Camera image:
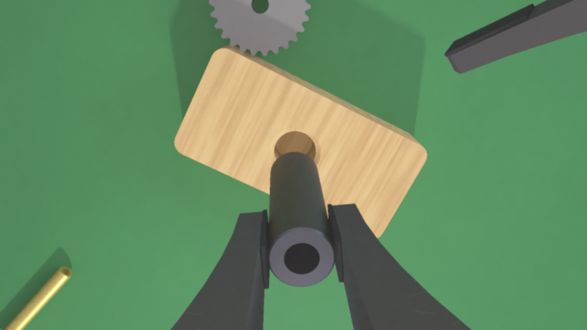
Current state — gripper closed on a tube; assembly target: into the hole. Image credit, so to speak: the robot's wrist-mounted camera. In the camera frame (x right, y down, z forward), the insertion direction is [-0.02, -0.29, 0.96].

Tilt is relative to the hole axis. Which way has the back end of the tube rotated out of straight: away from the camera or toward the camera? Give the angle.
Away from the camera, 3°

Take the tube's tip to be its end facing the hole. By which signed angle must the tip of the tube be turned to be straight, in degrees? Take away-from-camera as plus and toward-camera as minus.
+3°

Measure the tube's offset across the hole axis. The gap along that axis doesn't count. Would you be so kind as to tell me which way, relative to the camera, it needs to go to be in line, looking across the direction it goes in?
Away from the camera

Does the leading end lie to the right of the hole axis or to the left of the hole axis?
left

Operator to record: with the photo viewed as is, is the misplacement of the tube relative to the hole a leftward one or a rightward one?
Leftward

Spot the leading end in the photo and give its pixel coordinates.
(294, 174)

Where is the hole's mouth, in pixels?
(295, 152)

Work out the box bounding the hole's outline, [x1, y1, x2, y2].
[274, 132, 316, 172]

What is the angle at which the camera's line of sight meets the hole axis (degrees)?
16

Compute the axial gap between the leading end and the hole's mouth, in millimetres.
33

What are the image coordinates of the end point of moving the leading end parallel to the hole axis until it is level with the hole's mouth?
(292, 151)

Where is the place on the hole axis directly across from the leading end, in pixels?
(297, 176)
